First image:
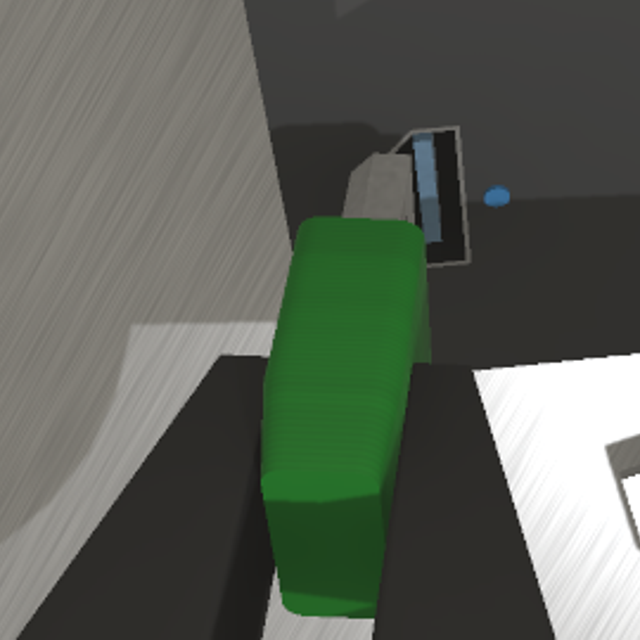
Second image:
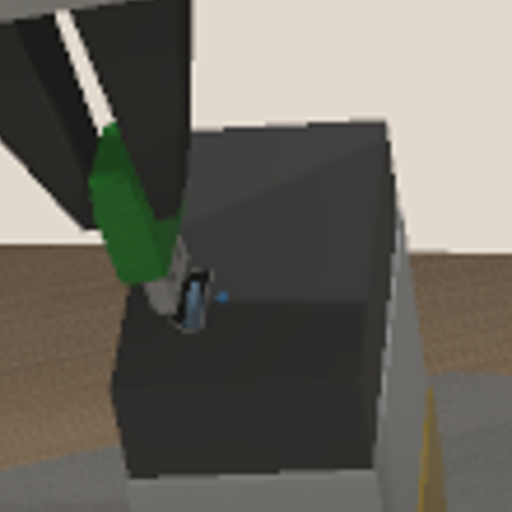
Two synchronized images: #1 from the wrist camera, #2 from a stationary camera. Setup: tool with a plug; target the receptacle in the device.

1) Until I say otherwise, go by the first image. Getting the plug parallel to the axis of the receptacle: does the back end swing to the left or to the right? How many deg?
Right, 9°
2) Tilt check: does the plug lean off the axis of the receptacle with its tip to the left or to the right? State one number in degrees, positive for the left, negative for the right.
-9
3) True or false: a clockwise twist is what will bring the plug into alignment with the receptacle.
False
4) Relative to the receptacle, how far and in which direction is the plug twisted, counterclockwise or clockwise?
It's twisted 2° clockwise.
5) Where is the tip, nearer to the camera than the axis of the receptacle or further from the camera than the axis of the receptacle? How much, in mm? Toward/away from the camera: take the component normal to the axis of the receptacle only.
Nearer, 0.8 mm
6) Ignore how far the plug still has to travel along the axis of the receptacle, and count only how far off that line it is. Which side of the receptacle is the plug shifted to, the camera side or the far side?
The camera side, 0.8 mm.
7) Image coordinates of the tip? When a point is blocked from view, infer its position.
(385, 217)
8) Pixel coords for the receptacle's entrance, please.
(428, 200)
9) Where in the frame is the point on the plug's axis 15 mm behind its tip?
(358, 376)
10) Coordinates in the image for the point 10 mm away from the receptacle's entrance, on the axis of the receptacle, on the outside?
(434, 298)
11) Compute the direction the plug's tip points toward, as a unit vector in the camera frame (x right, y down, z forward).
[0.03, -0.66, 0.75]
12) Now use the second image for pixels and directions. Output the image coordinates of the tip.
(169, 286)
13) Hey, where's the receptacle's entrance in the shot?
(190, 300)
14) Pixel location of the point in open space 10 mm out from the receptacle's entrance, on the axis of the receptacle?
(181, 252)
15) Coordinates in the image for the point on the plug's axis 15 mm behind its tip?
(142, 216)
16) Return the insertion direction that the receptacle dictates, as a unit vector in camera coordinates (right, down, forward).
[0.14, 0.74, 0.66]
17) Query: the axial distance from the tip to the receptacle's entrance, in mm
2.2 mm
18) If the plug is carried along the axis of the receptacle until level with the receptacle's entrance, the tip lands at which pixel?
(171, 297)
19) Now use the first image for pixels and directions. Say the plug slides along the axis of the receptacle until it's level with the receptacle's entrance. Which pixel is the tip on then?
(384, 196)
